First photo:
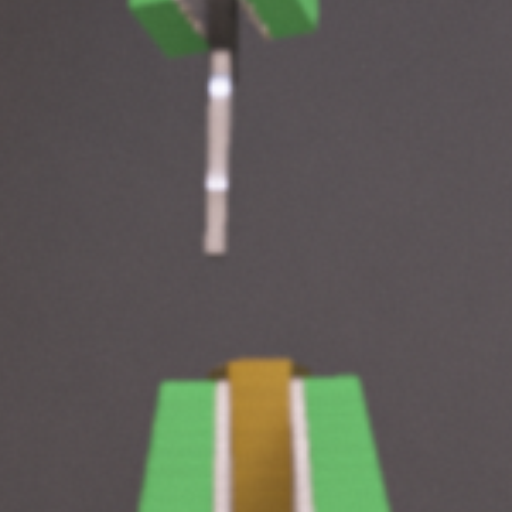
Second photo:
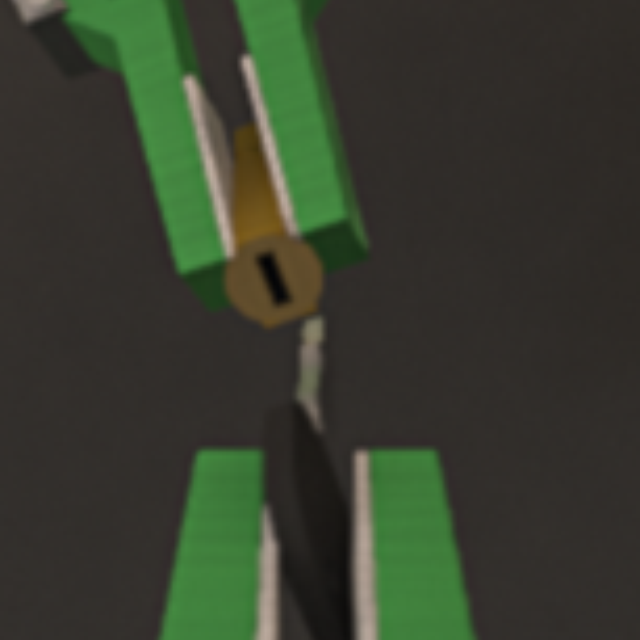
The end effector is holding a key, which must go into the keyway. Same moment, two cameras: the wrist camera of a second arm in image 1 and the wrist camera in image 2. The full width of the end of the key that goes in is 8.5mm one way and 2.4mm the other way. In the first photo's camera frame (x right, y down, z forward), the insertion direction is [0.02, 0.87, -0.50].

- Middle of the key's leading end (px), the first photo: [215, 256]
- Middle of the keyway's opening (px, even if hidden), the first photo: [259, 376]
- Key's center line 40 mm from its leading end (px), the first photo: [223, 25]
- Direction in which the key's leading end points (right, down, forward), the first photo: [-0.02, 0.87, -0.50]
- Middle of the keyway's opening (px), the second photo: [273, 279]
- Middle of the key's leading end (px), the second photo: [316, 327]
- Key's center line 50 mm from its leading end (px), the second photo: [316, 555]
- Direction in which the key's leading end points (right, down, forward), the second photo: [0.03, -0.36, 0.93]
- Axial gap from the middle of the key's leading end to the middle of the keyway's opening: 18.4 mm
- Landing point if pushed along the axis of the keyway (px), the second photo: [311, 267]
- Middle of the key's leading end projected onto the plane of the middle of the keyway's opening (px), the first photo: [217, 377]
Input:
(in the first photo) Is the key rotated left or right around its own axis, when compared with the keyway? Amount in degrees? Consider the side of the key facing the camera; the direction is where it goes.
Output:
Left, 1°
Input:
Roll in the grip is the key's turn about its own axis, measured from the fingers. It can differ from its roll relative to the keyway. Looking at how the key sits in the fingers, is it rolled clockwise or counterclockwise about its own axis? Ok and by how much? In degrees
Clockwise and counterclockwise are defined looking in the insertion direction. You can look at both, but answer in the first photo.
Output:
Counterclockwise, 18°
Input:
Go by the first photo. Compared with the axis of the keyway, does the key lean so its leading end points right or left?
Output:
Left
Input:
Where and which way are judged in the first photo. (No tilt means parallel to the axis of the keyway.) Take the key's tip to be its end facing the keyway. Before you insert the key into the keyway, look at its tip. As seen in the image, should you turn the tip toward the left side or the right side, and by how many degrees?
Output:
The right side, 2 degrees
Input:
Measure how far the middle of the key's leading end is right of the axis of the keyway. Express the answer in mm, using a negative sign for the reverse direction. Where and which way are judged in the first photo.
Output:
-5.8
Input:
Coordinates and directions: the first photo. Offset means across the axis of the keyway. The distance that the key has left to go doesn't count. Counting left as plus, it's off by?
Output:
5.8 mm
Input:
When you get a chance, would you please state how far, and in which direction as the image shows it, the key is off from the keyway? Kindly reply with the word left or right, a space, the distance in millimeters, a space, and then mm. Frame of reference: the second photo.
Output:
right 5.6 mm
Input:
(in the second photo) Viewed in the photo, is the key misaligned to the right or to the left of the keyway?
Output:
Right
